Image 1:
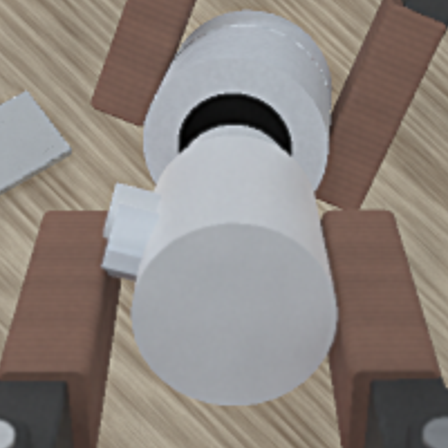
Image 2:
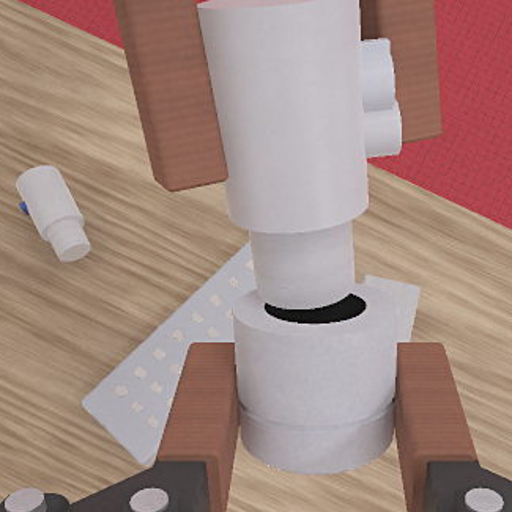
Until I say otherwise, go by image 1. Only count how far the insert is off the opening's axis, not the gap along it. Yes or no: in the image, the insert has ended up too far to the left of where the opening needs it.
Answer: No

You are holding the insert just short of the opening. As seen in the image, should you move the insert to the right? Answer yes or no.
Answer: No

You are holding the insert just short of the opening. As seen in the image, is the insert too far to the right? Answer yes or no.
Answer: Yes

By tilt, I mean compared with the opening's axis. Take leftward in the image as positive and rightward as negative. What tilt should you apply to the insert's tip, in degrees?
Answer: -5°

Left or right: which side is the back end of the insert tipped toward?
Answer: Right

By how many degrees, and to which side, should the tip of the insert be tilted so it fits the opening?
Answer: 5° to the right

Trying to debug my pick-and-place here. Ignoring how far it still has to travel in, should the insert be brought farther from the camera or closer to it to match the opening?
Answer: Closer

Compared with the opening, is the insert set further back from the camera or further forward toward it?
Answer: Further back

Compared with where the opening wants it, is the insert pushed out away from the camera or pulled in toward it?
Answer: Pushed out

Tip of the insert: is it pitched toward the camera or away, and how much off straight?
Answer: Away, 6°

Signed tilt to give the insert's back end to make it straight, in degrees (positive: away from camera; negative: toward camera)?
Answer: +6°
